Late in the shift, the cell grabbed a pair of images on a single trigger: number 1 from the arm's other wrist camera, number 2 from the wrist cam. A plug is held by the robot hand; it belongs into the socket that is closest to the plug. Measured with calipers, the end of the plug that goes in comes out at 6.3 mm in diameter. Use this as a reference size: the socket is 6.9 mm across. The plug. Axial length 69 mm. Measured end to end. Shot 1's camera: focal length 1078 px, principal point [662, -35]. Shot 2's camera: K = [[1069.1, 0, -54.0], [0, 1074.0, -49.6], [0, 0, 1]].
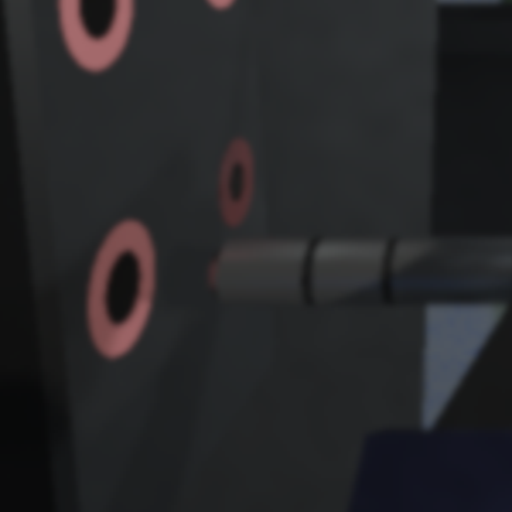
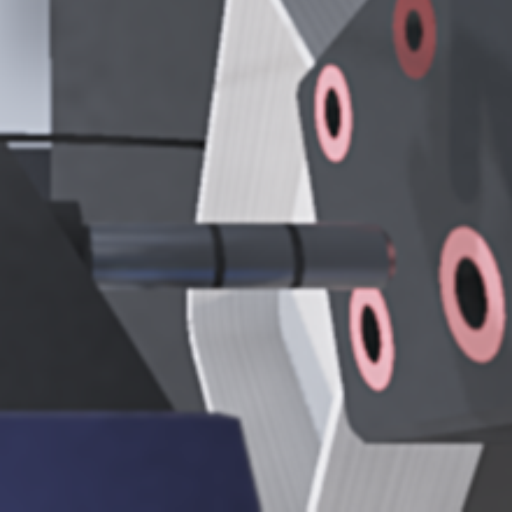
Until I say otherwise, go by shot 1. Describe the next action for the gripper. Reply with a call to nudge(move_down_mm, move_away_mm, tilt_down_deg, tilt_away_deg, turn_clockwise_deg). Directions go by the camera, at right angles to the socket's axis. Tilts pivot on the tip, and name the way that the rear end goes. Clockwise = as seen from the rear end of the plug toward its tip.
nudge(1.4, -3.2, 0, 0, 0)
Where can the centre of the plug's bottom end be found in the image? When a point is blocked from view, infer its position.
[219, 271]
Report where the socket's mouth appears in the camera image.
[123, 287]
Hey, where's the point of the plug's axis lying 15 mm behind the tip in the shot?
[374, 271]
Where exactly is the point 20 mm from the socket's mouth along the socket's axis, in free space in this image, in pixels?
[336, 287]
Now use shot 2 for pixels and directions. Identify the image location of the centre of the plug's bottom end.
[385, 255]
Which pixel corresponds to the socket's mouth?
[470, 293]
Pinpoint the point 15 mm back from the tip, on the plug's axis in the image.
[232, 255]
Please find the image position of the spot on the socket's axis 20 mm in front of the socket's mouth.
[263, 293]
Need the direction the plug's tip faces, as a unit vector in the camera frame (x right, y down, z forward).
[1.00, 0.00, 0.00]
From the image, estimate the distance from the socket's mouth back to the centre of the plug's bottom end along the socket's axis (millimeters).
7.6
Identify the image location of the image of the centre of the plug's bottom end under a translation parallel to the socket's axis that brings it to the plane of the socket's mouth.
[463, 255]
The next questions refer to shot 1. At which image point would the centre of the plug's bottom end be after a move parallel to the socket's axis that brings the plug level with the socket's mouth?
[141, 271]
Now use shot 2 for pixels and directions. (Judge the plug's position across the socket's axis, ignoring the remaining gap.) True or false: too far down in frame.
False
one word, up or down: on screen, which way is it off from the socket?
up
